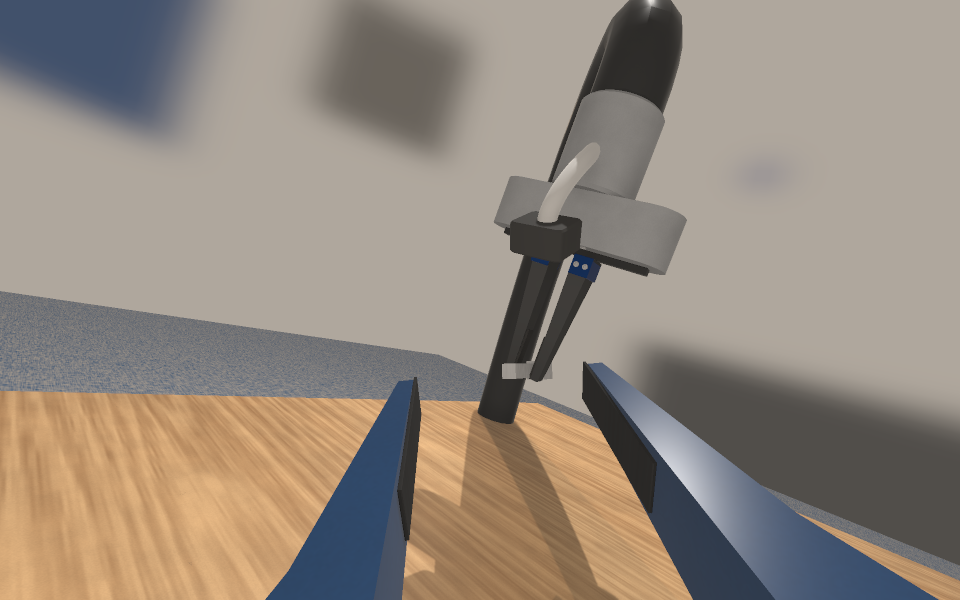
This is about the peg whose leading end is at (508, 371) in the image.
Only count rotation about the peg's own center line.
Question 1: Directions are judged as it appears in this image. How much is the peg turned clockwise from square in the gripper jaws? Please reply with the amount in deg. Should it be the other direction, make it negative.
-25.4

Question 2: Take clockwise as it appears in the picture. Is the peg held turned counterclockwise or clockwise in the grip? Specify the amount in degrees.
counterclockwise, 25.4°

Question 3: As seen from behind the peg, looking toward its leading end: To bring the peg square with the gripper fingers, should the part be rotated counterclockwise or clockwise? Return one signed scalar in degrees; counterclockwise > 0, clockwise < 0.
25.4

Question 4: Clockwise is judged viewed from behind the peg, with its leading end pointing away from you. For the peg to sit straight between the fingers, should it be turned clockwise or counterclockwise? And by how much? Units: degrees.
counterclockwise, 25.4°
